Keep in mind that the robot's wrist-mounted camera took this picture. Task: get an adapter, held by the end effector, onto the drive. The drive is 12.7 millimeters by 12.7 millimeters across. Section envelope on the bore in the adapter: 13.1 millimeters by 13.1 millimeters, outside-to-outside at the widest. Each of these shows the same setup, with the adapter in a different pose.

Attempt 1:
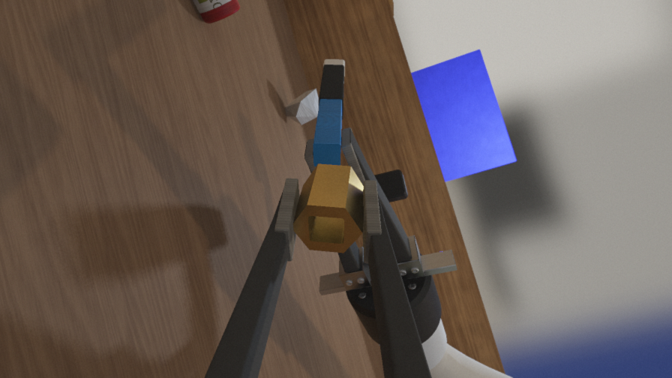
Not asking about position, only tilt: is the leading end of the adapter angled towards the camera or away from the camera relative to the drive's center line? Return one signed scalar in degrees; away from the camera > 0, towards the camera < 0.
0

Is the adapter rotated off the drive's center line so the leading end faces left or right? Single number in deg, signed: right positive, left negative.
+5

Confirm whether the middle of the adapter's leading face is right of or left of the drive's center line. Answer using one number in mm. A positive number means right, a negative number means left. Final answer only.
+4.2

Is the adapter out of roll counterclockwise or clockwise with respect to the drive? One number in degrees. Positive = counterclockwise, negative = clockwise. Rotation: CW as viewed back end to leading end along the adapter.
0

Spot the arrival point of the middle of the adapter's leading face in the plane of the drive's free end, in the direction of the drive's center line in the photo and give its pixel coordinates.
[335, 160]

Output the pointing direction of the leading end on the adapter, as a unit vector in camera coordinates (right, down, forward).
[0.11, -0.61, 0.78]

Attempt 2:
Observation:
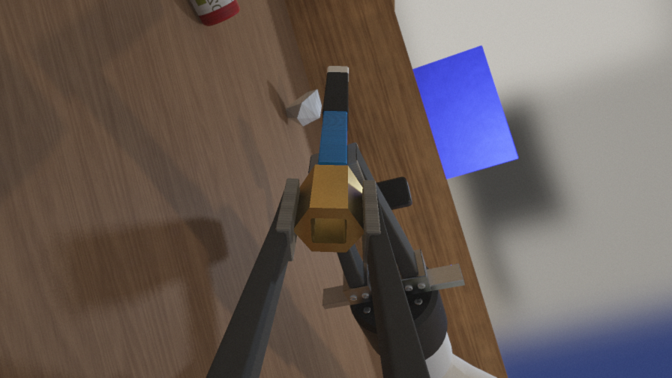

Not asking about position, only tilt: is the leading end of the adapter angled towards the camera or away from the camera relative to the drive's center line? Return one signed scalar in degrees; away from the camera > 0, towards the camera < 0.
0

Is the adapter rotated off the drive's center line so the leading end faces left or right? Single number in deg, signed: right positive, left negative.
0

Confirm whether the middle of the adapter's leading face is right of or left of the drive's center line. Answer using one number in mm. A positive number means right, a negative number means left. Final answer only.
0.0

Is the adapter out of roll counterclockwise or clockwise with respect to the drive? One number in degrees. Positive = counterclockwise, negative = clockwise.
0

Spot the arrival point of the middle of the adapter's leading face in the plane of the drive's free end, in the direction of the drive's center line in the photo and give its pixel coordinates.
[332, 173]

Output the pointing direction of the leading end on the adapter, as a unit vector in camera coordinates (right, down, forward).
[0.03, -0.63, 0.77]

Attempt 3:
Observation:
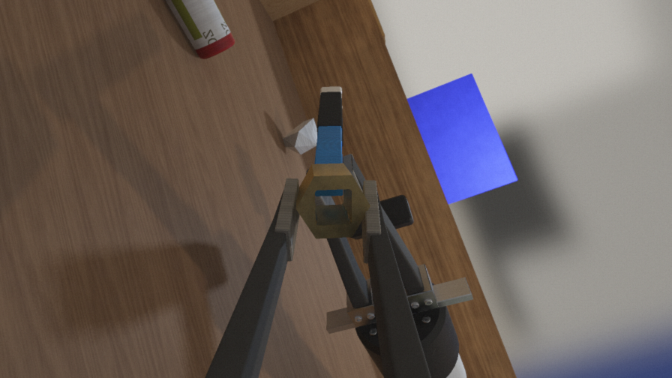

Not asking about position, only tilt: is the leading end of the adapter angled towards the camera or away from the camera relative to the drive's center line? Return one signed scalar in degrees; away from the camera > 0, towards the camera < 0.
+21

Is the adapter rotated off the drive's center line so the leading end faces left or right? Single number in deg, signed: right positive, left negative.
-5

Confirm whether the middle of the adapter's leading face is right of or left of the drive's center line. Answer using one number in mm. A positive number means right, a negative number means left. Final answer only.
-0.1

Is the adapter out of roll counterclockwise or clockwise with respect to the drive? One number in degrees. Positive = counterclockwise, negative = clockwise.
-2

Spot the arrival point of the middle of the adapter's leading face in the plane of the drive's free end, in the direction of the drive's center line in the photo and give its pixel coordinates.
[328, 184]

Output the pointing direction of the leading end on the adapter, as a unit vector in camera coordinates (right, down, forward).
[-0.10, -0.23, 0.97]

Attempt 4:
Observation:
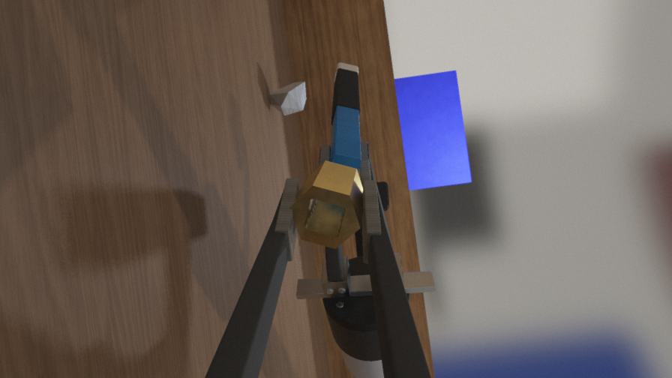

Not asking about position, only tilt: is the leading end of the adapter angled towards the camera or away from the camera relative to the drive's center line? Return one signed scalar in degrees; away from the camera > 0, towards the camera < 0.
+15

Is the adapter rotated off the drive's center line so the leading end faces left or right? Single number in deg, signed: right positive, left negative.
+7

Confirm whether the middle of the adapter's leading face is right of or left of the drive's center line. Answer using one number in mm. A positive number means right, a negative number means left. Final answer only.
-4.0

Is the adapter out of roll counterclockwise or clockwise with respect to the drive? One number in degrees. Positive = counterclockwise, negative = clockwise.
+1

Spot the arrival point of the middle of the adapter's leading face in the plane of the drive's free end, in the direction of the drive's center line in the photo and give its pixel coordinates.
[336, 169]

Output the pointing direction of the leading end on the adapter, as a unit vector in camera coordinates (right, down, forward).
[0.15, -0.41, 0.90]

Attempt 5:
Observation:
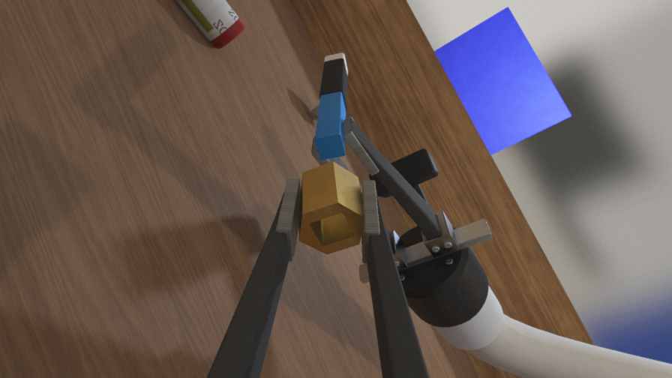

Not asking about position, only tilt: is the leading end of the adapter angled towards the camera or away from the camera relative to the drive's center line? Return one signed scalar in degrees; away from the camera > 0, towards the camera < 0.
+2

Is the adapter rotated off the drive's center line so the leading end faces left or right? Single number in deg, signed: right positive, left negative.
-6

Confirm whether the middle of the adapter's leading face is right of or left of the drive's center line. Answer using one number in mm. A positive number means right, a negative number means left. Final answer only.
+0.5

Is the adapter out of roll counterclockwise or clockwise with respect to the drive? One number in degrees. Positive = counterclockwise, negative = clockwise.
+8

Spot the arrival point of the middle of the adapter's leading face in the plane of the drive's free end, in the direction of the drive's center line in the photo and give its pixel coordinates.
[330, 150]

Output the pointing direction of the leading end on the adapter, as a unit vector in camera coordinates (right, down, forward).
[-0.07, -0.61, 0.79]

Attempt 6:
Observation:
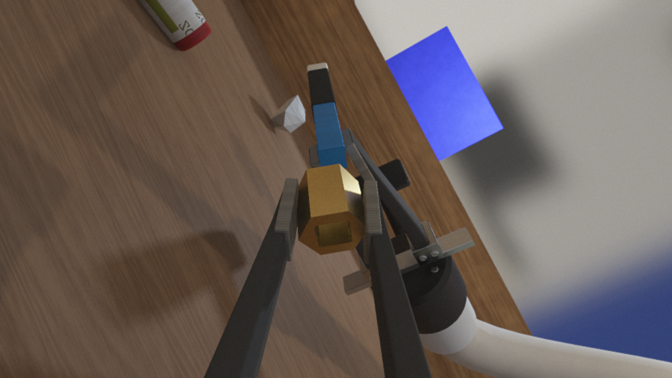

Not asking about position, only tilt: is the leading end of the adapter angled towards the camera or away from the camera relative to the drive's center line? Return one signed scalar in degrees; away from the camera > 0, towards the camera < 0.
-6

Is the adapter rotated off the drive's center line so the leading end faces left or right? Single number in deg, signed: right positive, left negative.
0

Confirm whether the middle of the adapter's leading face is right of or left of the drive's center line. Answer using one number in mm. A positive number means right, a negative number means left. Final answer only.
-4.6

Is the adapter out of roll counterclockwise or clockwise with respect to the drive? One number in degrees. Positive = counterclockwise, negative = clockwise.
0

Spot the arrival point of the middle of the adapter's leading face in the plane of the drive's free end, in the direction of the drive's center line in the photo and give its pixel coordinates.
[323, 158]

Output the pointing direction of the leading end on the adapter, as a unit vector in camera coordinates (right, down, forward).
[-0.12, -0.69, 0.71]

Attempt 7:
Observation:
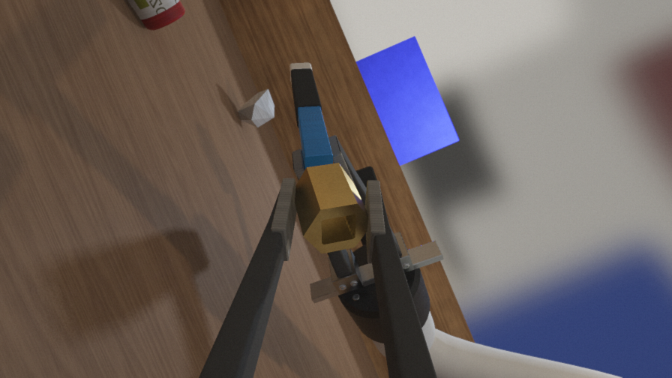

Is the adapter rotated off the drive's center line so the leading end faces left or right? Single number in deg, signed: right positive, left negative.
-6

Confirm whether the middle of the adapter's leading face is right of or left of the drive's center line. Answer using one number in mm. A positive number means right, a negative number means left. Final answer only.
-0.1

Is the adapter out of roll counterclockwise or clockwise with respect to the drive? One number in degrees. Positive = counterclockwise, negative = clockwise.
0

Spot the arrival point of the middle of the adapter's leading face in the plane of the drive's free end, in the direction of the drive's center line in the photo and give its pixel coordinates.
[319, 167]

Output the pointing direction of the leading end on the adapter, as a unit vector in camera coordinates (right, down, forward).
[-0.25, -0.62, 0.75]

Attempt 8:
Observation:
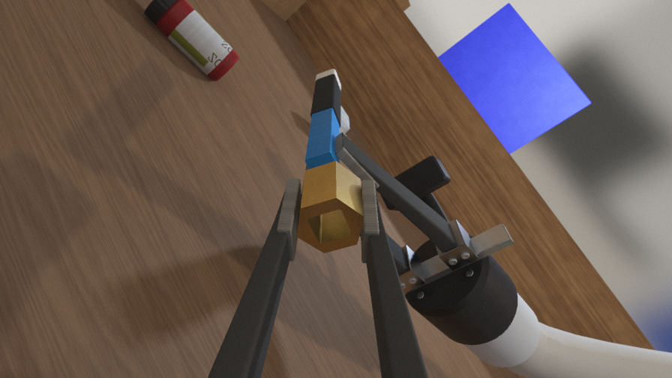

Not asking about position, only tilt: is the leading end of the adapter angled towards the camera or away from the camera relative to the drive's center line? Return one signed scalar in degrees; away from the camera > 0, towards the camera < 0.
+3

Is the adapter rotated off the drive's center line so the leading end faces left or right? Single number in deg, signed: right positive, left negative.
-1

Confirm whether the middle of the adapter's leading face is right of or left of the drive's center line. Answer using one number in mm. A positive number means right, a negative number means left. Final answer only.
+4.0

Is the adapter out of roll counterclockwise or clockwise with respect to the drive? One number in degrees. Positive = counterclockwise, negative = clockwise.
0

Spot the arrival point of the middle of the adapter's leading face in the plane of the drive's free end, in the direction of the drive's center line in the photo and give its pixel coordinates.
[330, 167]

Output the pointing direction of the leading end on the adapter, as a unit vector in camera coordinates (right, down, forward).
[-0.01, -0.56, 0.83]
